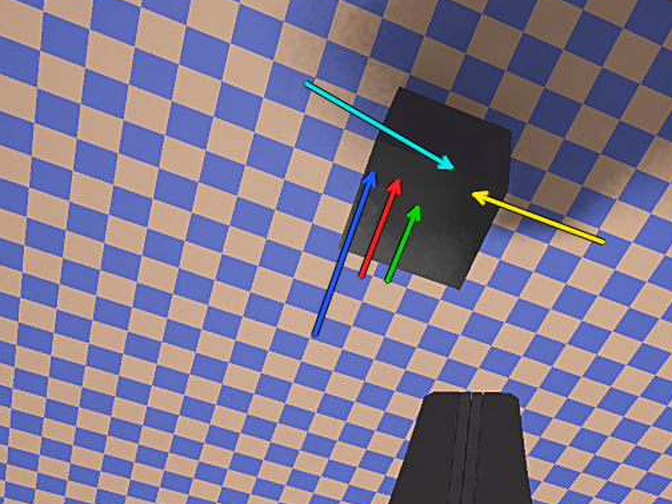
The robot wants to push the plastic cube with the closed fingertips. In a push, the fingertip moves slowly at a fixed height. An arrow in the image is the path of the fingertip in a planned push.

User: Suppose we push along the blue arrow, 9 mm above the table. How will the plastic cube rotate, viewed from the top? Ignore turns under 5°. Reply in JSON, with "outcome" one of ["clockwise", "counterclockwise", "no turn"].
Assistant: {"outcome": "clockwise"}
